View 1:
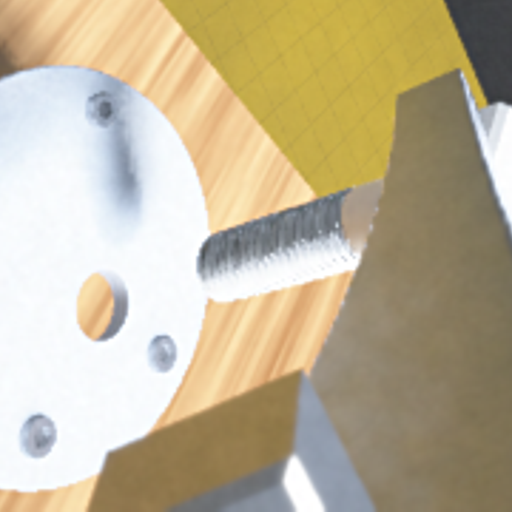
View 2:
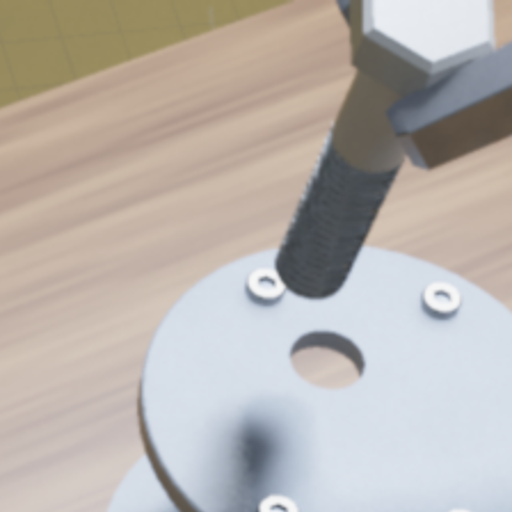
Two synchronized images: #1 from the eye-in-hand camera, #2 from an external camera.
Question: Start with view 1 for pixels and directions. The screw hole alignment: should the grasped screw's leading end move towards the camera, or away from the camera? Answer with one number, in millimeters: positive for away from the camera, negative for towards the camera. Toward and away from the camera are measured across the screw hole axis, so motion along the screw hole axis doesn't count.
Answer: -6.2
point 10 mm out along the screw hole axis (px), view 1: (140, 302)
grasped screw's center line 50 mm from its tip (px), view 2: (394, 85)
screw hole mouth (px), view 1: (102, 305)
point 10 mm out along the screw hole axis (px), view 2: (339, 319)
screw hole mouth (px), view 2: (327, 359)
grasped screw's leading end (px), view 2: (310, 269)
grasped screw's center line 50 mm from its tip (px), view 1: (433, 203)
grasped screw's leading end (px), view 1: (221, 266)
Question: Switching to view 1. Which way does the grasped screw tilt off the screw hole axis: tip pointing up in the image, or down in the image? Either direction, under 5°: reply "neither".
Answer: down
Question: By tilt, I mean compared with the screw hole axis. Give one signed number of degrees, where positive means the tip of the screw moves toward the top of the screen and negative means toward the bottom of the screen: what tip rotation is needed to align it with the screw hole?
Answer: 7
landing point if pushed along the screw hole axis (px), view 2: (281, 367)
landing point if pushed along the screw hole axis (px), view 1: (130, 275)
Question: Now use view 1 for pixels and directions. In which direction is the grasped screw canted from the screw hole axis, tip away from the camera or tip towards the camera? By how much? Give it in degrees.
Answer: away, 6°
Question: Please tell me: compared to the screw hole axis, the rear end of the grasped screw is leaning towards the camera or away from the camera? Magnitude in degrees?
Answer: towards, 6°
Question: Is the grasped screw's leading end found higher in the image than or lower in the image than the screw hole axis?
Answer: higher
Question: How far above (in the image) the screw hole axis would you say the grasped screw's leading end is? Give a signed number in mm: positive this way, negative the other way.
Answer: +4.8
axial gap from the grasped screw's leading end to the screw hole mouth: 23.7 mm
